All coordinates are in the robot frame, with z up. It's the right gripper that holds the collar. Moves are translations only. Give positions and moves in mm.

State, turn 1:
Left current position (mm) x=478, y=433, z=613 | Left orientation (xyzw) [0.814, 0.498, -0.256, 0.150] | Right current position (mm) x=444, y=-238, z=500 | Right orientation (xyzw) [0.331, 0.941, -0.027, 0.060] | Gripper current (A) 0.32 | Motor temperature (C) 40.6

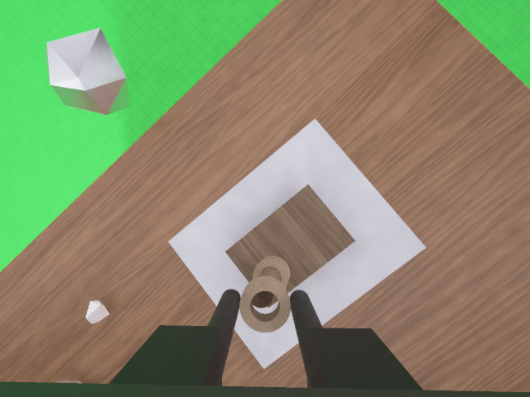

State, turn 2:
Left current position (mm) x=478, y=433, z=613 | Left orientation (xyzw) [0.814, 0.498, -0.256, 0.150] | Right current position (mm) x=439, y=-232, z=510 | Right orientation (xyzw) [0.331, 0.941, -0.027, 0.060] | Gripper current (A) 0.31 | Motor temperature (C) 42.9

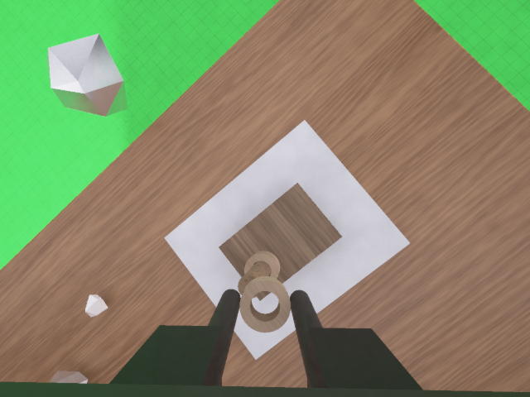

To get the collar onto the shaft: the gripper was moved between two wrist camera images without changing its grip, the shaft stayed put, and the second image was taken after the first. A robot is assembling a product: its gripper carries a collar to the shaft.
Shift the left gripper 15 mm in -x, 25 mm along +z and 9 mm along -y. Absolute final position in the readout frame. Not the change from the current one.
x=463, y=424, z=638
